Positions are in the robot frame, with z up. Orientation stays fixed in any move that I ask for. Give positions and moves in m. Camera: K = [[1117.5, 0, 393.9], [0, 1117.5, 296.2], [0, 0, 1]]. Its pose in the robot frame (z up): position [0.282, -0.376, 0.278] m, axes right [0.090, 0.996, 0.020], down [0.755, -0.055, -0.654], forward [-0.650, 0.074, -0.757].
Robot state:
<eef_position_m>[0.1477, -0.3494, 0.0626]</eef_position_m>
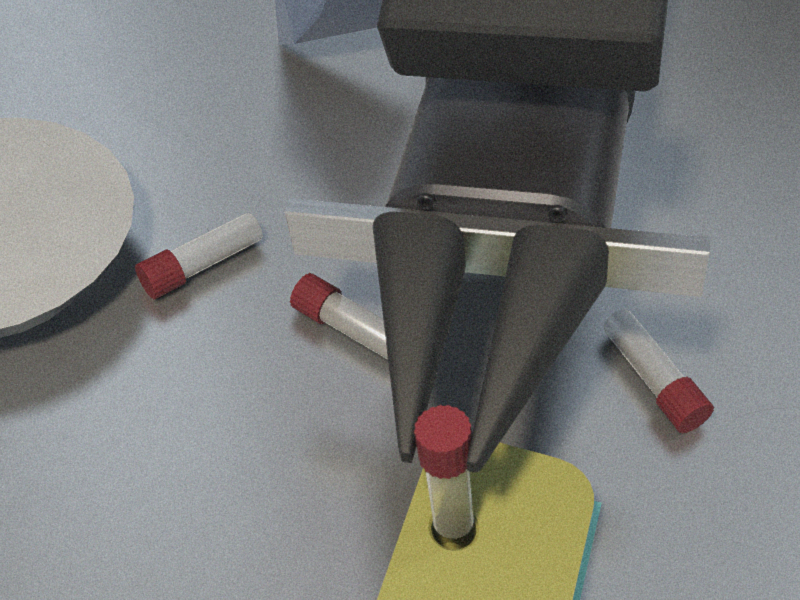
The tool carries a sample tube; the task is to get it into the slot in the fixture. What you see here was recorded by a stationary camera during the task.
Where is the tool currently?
[0.1477, -0.3494, 0.0626]
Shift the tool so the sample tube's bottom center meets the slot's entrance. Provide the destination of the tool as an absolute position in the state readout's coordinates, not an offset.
[0.1482, -0.3492, 0.0607]
